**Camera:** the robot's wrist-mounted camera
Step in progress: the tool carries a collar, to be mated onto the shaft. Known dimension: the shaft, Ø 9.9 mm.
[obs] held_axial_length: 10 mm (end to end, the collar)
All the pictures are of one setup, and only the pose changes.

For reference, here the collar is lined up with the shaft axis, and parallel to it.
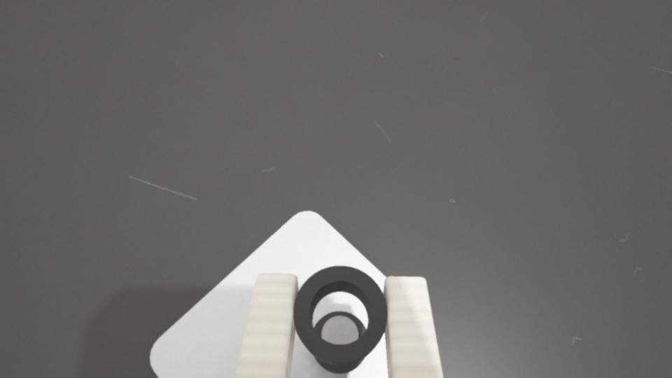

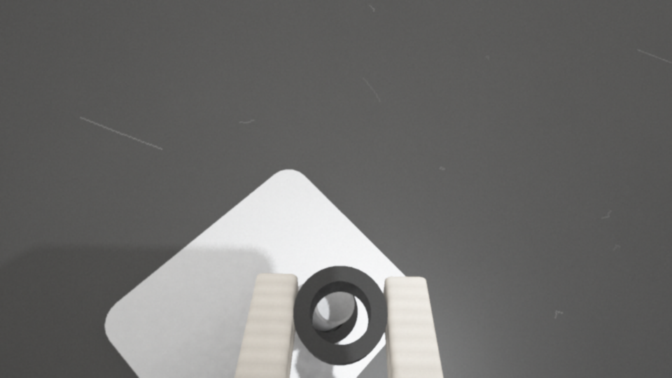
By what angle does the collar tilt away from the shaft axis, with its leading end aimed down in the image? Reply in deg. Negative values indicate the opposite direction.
4
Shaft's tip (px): (334, 303)
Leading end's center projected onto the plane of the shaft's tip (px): (333, 323)

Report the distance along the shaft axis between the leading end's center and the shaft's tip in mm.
Hard to tell from nearly end-on: roughly 8 to 20 mm. A look from the side would settle it.

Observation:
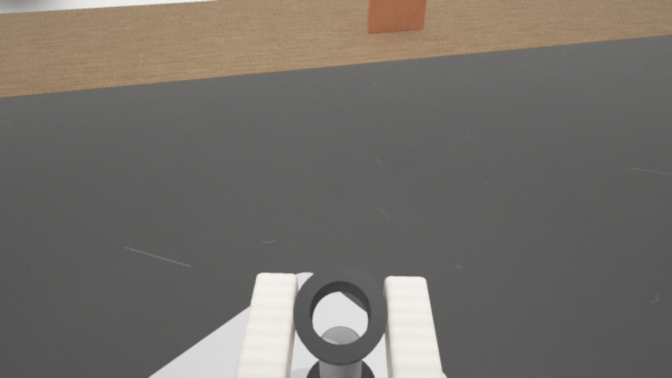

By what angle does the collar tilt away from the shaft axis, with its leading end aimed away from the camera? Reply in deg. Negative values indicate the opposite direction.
29
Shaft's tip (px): (340, 343)
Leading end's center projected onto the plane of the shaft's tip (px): (340, 345)
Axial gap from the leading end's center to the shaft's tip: 9.0 mm
